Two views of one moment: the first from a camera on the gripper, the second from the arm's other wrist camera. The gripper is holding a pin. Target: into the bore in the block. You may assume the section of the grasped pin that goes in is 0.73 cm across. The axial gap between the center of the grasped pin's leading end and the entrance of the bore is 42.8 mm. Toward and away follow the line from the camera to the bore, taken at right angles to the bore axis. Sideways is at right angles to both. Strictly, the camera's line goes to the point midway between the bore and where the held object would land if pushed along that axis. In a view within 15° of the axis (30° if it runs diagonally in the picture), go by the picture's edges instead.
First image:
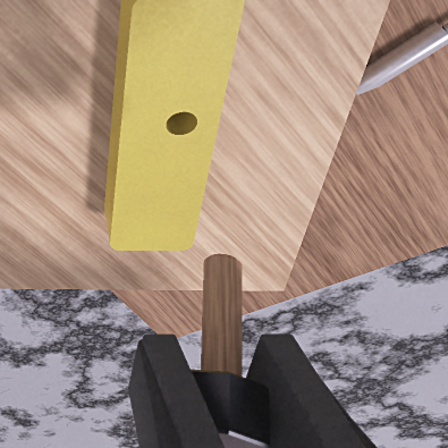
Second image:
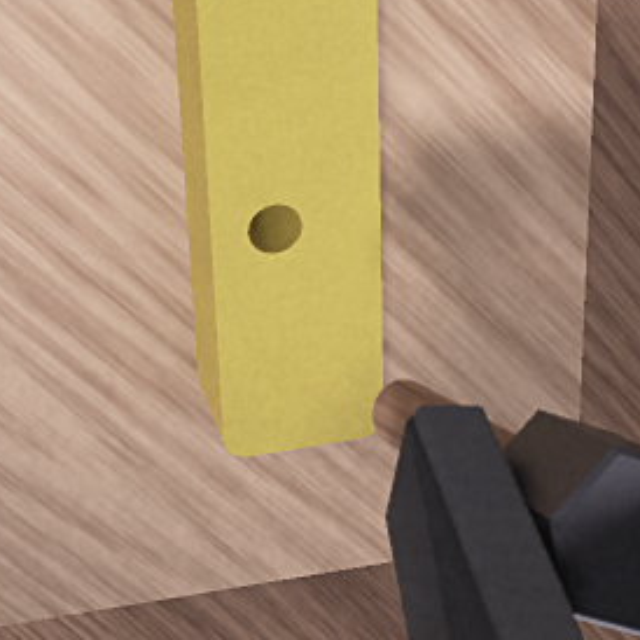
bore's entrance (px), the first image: (181, 123)
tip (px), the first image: (222, 259)
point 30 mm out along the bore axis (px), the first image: (210, 208)
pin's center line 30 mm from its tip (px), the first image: (220, 408)
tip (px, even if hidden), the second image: (396, 409)
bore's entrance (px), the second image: (275, 229)
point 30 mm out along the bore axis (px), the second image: (353, 356)
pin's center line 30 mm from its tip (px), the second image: (586, 517)
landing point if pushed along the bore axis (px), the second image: (276, 216)
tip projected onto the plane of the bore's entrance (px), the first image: (179, 129)
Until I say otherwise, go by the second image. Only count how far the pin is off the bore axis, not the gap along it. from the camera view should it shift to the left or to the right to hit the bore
to the left
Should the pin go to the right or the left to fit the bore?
It should go to the left.
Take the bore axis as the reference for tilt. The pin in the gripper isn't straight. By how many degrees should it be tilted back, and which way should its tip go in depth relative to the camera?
11.0°, tip toward the camera
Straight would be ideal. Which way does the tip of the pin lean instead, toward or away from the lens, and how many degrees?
Away from the lens, 11.0°
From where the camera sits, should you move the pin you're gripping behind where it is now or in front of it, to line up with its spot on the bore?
Behind
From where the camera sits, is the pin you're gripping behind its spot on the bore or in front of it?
In front
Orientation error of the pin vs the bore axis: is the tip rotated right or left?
left
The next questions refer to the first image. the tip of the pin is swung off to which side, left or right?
right
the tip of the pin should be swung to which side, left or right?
left
